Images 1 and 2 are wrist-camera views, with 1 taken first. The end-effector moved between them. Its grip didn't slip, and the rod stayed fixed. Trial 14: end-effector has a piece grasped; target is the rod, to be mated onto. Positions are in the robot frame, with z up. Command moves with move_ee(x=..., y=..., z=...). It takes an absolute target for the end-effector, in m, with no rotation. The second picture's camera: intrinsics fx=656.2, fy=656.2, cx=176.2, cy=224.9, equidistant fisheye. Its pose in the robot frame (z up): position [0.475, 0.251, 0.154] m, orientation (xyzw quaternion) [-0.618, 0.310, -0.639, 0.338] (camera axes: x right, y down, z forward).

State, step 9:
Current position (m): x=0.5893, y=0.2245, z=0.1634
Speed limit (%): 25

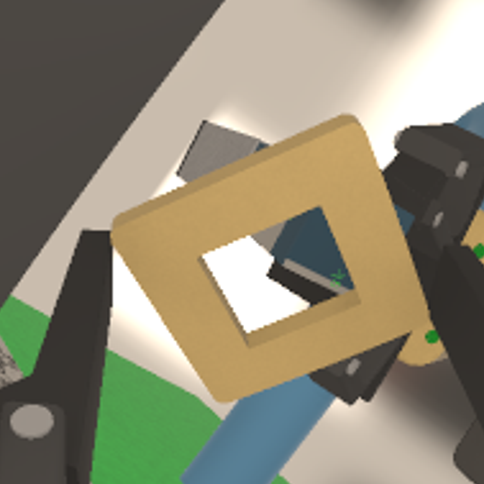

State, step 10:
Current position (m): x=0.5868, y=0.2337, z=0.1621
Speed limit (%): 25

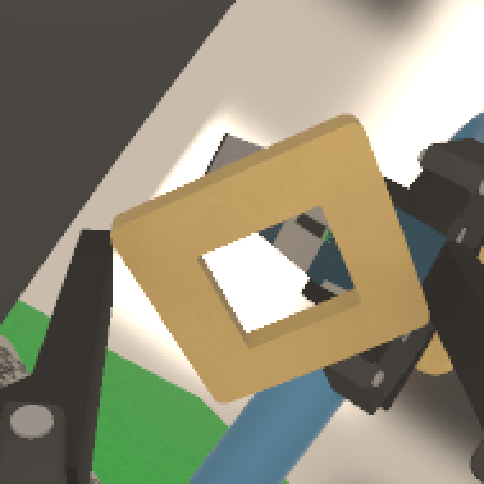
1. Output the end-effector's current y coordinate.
0.2337 m
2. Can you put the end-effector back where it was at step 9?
move_ee(x=0.5893, y=0.2245, z=0.1634)
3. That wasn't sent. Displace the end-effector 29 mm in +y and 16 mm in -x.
move_ee(x=0.5708, y=0.2627, z=0.1621)
